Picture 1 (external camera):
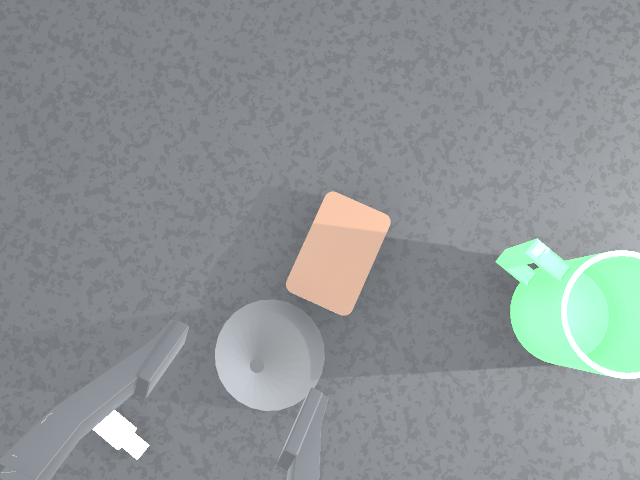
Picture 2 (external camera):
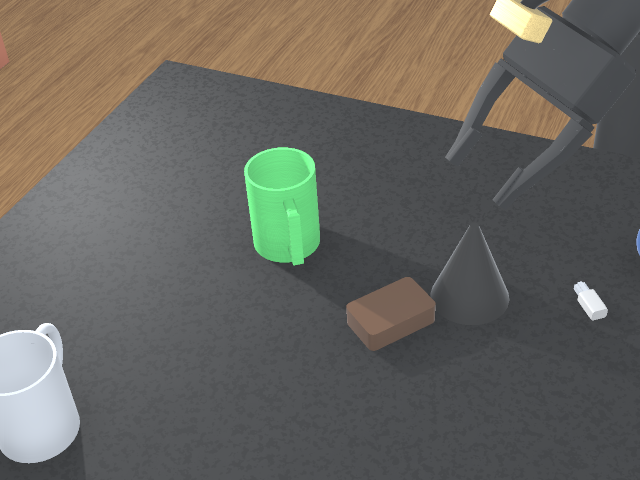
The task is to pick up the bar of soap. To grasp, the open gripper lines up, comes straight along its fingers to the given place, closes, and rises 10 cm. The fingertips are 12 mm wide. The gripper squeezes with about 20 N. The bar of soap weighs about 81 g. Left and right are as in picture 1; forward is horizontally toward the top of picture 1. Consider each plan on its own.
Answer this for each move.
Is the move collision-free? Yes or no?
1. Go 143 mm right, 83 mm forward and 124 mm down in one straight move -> No
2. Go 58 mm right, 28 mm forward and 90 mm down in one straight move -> Yes
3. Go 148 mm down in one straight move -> No
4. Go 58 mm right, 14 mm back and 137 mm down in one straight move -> No
